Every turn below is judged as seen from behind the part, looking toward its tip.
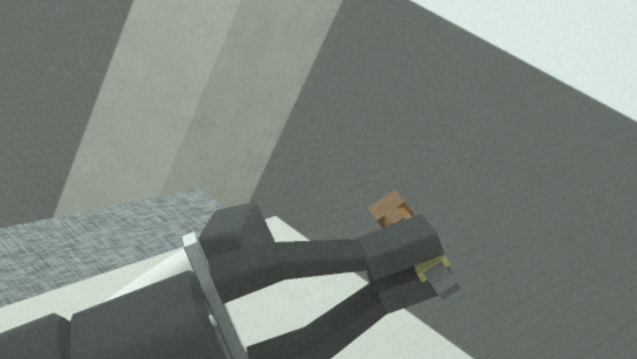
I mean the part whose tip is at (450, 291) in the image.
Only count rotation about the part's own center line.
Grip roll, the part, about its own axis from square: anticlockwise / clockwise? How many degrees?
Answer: clockwise, 14°
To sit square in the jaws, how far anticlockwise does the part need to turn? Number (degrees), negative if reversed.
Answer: +14
